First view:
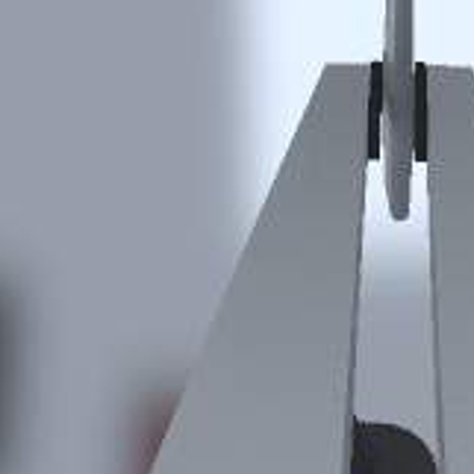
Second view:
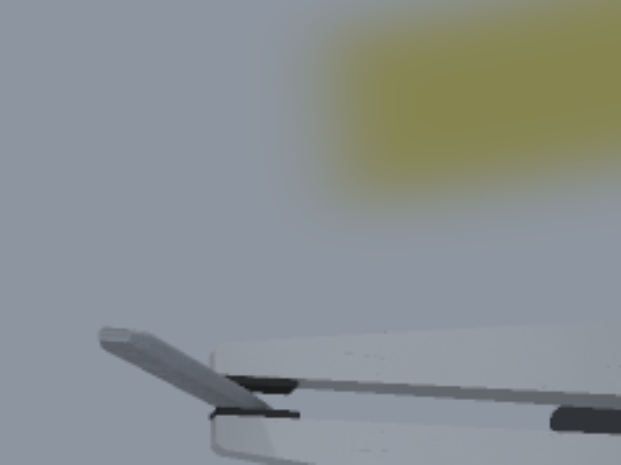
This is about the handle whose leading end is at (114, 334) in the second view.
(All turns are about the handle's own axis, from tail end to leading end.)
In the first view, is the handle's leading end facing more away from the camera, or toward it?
away
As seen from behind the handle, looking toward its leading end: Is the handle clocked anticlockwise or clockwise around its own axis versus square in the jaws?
anticlockwise
